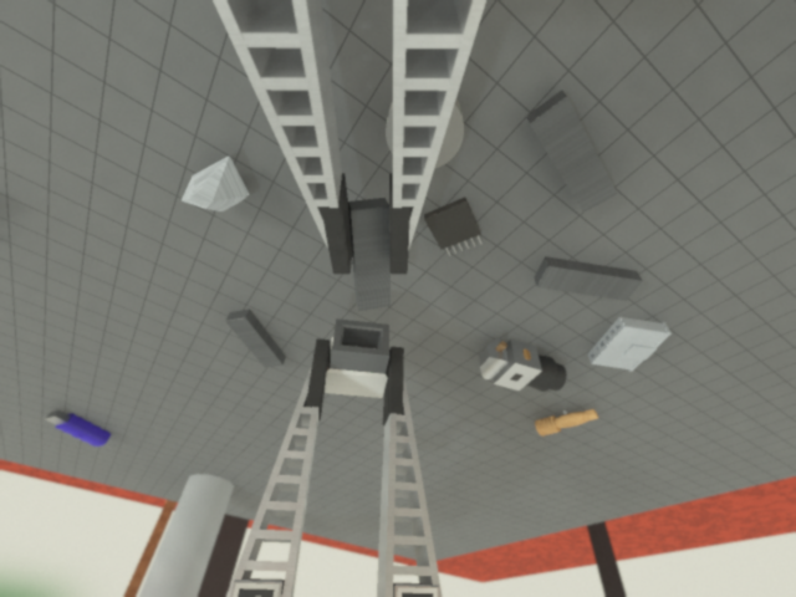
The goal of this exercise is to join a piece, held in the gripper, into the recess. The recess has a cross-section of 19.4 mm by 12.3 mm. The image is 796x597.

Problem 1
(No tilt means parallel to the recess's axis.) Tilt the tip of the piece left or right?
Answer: Left

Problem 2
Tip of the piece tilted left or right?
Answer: Right

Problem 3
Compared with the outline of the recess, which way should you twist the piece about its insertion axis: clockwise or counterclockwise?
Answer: Twist it clockwise.

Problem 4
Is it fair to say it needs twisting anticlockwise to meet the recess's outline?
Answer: No

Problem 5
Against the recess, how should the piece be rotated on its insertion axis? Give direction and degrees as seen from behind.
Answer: Clockwise 13.6°

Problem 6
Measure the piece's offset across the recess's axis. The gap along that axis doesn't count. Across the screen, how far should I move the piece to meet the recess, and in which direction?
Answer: 2.6 mm to the left

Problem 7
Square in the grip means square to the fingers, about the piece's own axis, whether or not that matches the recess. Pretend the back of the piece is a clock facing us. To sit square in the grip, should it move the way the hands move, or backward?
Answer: It should move the way the hands move, 13.8°.

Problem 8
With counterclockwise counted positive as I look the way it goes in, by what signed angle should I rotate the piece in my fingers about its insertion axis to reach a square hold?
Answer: -13.8°

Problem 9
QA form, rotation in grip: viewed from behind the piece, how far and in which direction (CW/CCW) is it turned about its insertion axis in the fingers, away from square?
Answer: 13.8° CCW

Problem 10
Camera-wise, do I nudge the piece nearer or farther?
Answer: nearer

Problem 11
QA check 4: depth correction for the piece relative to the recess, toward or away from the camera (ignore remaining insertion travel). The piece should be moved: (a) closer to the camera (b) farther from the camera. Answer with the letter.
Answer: a

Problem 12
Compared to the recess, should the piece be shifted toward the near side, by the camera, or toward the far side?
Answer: Toward the near side, 2.6 mm.
